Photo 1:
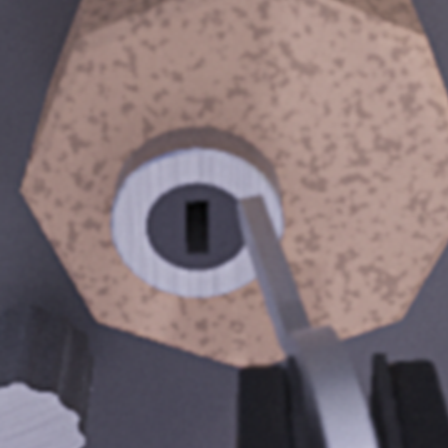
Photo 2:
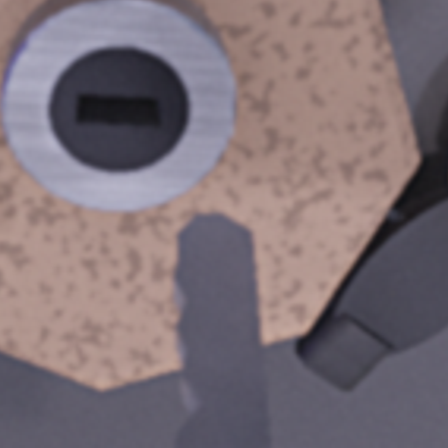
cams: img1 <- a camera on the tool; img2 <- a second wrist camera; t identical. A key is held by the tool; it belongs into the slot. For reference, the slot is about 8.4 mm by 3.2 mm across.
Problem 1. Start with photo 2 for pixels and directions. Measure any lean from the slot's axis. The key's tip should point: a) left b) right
a
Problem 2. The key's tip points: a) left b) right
b
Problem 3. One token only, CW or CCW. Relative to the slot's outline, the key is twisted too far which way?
CCW
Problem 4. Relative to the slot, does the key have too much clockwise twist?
No.
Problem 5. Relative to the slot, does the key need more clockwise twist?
Yes.
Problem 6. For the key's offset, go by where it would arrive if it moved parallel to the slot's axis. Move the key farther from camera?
No
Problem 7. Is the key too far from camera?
Yes
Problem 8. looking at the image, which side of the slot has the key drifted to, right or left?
right
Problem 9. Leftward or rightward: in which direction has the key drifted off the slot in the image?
Rightward
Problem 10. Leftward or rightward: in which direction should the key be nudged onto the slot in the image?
Leftward
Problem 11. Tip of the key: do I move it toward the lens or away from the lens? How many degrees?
Away from the lens, 9°
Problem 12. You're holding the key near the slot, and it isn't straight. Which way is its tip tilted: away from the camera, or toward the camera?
toward
